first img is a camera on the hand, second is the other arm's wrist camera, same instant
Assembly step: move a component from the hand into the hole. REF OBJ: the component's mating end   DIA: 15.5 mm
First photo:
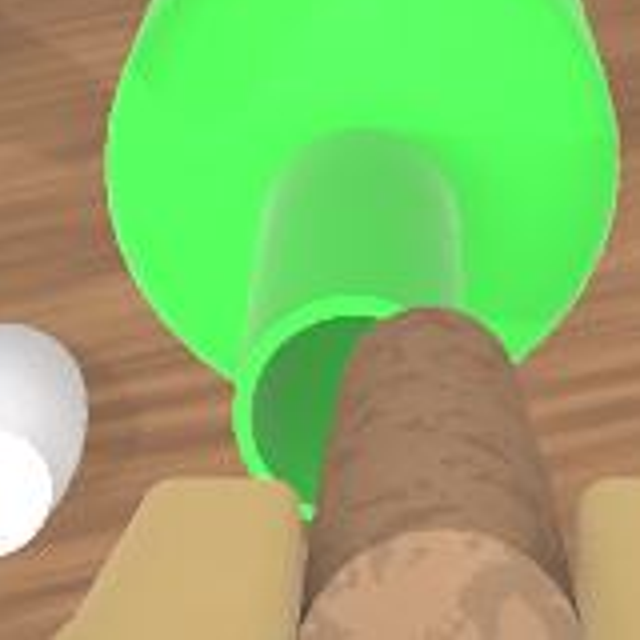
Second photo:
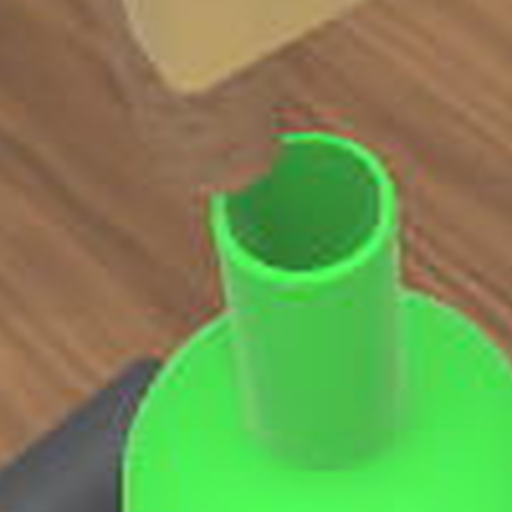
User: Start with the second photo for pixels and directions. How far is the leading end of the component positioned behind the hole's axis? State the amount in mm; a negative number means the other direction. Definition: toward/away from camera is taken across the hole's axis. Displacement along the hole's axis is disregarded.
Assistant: 3
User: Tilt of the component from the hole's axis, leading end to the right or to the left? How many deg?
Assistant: 2° right
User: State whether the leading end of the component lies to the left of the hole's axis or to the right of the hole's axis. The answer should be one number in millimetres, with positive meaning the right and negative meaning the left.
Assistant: -7
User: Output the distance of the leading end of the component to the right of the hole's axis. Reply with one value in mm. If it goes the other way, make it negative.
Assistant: -7
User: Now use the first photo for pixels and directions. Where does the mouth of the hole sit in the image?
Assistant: [352, 415]
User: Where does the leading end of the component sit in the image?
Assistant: [429, 394]
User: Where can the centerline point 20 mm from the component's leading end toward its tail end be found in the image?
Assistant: [434, 516]
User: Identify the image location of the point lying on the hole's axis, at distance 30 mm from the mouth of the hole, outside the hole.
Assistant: [344, 624]
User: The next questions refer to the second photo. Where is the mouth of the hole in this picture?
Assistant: [303, 204]
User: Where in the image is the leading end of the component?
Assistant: [217, 139]
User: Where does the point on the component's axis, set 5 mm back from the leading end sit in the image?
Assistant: [210, 109]
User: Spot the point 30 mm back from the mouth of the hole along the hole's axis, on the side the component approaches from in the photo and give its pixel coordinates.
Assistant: [281, 11]
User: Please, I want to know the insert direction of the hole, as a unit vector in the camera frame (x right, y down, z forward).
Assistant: [-0.02, 0.62, 0.78]
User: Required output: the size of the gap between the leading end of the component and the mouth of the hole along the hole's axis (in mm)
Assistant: 9
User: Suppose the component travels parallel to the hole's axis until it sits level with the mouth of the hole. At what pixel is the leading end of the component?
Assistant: [226, 190]
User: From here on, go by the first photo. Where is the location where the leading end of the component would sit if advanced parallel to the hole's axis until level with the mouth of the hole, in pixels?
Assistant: [427, 344]
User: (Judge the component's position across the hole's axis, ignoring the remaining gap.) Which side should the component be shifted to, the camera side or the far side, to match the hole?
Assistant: The far side, 6 mm.
